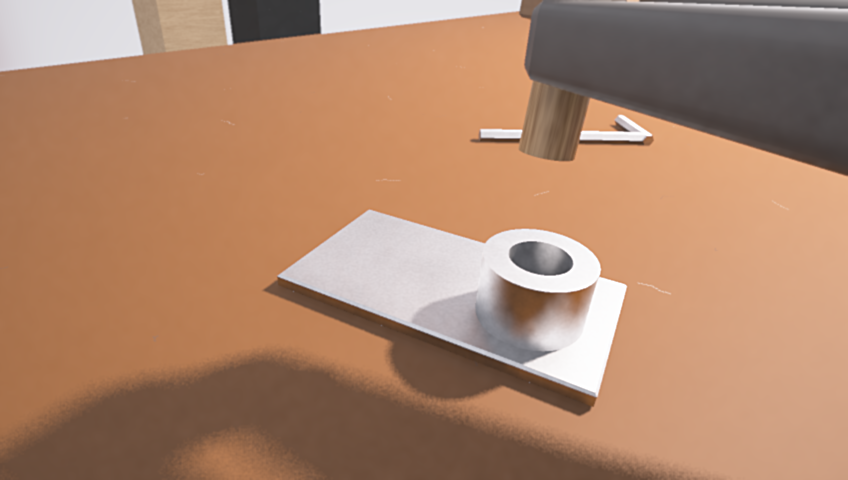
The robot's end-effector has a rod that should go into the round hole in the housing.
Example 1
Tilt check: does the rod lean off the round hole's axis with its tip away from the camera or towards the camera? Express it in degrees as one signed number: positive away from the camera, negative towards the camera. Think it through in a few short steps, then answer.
If it were straight, the rod would be seen about 71° from end-on
It's seen about 79° from end-on
Its upper end leans 79 - 71 = 8° away from the camera, so its tip points towards the camera
Final answer: -8

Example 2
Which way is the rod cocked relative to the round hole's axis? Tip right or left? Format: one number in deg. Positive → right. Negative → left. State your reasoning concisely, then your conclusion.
Tip at [546, 153]
10 mm back along its center line: [557, 103]
If it were straight, that would be at [555, 104]
The difference has a component of 2.1 px right
At about 5.24 px/mm, that's 2.1 / 5.24 = 0.4 mm
Its upper end leans asin(0.4 / 10) = 2° that way, so its tip points left
Final answer: -2

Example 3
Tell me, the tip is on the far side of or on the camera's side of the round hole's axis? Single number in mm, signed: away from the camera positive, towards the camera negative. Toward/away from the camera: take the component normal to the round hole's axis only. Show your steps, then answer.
Tip at [546, 153], round hole at [540, 257]
Gap along the axis ≈ 24.0 mm
Pushed straight in, it lands at [527, 253]
Its miss has a component of 1.9 px away from the camera
Scale that way ≈ 2.24 px/mm
Offset = 1.9 / 2.24 = 0.8 mm
Final answer: 0.8
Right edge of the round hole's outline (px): [573, 264]
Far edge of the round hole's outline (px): [543, 242]
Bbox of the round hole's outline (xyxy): [508, 241, 573, 275]
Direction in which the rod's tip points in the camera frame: [-0.14, 0.91, 0.39]
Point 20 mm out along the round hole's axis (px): [557, 175]
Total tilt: 9°
